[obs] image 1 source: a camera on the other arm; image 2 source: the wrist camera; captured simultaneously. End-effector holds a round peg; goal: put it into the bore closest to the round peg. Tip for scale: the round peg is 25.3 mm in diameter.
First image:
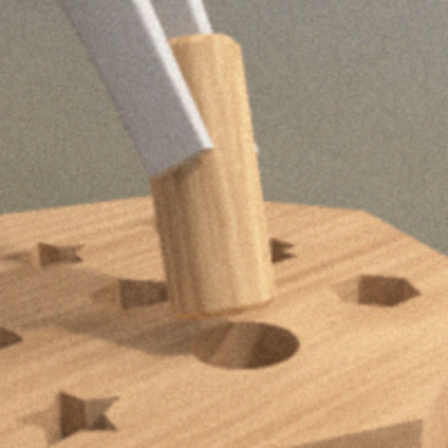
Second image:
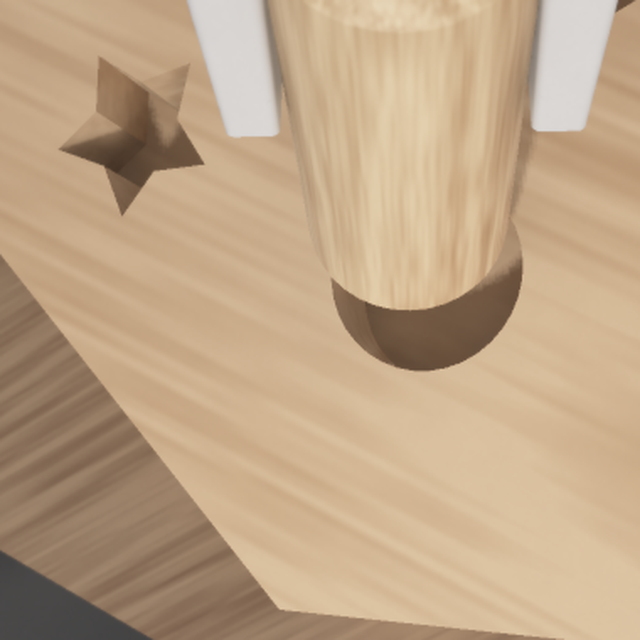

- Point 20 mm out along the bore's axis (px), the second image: (383, 237)
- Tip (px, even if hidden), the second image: (408, 223)
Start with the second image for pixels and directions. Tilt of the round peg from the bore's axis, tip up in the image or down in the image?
Down
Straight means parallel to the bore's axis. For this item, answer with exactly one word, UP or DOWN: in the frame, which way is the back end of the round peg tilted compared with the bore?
UP
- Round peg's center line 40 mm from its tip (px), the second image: (404, 35)
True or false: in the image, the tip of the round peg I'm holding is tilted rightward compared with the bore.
False
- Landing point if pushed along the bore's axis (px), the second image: (423, 237)
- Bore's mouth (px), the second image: (425, 271)
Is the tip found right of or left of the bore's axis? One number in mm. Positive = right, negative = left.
-0.2
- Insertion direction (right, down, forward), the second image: [0.26, -0.04, 0.96]
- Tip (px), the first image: (224, 312)
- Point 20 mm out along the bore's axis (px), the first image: (241, 265)
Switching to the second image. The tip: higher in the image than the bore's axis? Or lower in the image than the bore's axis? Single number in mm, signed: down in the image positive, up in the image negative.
-4.6
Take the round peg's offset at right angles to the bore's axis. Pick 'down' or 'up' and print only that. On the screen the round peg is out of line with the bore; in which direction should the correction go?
down
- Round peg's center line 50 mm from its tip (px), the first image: (191, 98)
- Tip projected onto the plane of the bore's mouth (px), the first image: (225, 342)
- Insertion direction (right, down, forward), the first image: [0.05, 0.91, 0.42]
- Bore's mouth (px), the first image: (244, 344)
